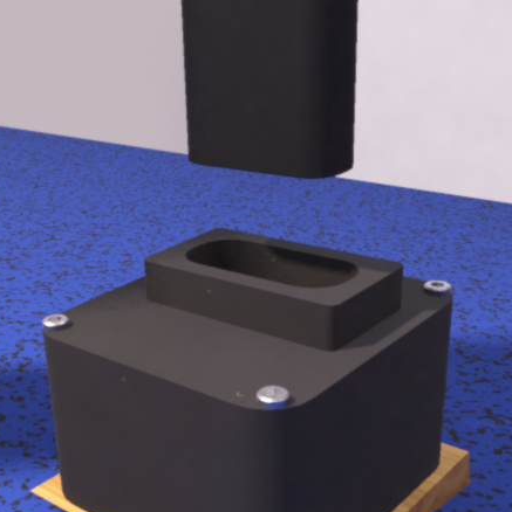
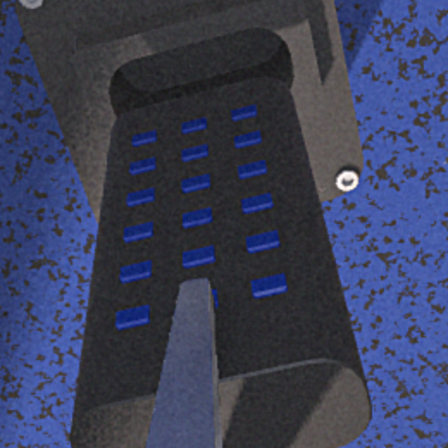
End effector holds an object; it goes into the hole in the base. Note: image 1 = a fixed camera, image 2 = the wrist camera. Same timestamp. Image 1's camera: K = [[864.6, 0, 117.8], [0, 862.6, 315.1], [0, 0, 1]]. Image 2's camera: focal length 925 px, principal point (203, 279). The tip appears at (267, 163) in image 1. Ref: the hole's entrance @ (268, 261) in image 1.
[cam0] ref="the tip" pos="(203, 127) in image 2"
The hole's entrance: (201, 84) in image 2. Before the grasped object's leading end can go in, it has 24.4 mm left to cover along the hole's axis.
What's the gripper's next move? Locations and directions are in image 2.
It's lined up and straight, so slide it straight in.
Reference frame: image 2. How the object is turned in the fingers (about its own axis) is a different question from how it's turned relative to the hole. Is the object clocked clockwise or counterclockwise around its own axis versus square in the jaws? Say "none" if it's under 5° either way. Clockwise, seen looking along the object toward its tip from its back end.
none
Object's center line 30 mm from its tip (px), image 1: (265, 29)
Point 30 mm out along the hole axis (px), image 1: (267, 139)
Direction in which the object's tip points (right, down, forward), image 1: [0.08, 0.92, 0.39]
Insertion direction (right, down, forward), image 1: [0.08, 0.92, 0.39]
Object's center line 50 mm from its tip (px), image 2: (210, 250)
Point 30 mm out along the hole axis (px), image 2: (204, 138)
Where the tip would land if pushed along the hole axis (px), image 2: (200, 84)
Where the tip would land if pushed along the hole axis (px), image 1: (268, 261)
